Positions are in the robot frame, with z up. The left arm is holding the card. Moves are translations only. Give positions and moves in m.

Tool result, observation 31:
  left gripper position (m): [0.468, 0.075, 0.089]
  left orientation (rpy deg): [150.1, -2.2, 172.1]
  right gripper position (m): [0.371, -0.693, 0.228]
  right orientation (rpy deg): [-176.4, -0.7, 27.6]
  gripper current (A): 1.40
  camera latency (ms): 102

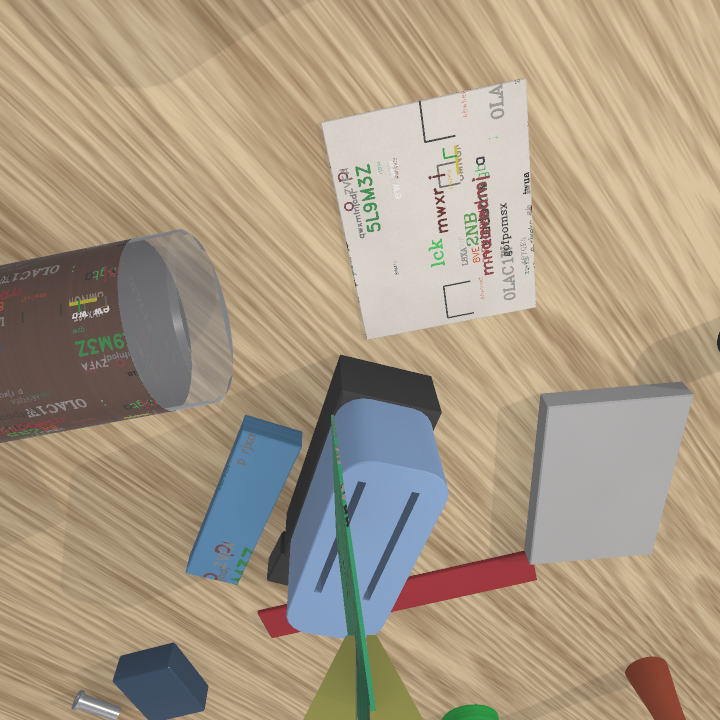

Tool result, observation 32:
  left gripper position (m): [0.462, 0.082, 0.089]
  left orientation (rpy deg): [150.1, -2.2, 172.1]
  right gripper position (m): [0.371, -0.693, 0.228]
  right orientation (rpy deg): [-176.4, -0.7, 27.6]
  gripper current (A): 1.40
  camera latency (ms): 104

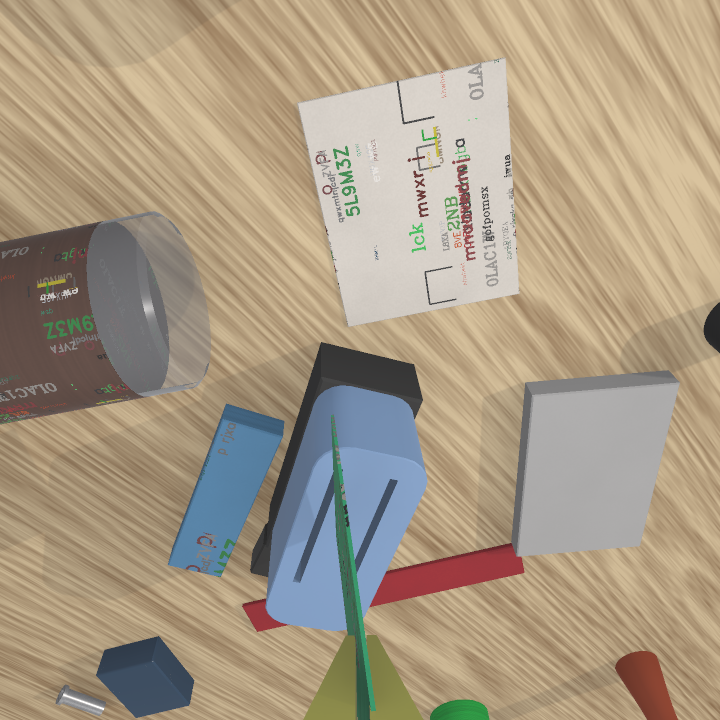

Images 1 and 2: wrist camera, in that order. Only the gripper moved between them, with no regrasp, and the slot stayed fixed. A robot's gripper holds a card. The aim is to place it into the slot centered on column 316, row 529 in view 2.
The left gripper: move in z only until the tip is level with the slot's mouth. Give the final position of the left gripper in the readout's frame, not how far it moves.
[0.462, 0.082, 0.083]

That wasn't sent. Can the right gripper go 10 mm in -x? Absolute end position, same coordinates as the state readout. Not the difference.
[0.361, -0.693, 0.228]
